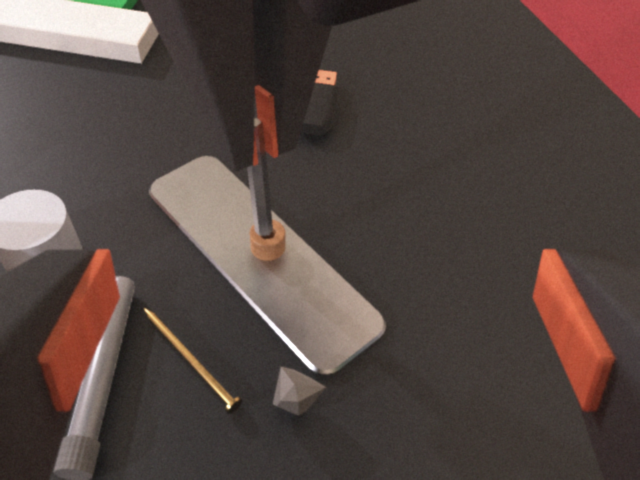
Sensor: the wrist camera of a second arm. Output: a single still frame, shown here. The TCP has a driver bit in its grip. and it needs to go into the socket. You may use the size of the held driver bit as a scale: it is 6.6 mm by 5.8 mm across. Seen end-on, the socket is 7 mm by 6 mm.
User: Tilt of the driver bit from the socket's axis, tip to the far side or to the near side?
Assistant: near side

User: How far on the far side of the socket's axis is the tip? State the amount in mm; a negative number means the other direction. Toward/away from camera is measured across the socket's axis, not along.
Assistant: -2.9

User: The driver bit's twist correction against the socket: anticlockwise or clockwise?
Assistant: The twist correction is anticlockwise.

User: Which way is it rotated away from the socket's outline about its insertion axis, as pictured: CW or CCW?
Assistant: CW

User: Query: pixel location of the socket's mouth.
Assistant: (267, 232)

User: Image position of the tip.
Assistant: (264, 231)

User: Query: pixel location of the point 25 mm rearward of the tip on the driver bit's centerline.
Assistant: (257, 173)

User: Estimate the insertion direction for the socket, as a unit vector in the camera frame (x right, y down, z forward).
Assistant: [-0.05, 0.61, 0.79]

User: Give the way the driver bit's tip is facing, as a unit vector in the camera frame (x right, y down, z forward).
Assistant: [0.02, 0.76, 0.65]

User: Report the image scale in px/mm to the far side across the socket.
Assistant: 2.1

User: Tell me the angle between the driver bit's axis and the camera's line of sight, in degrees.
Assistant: 51°

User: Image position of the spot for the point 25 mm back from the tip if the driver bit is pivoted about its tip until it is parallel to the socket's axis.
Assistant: (261, 184)

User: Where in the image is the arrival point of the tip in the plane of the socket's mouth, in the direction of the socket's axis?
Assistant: (264, 238)

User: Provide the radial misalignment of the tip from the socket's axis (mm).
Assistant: 3.2 mm
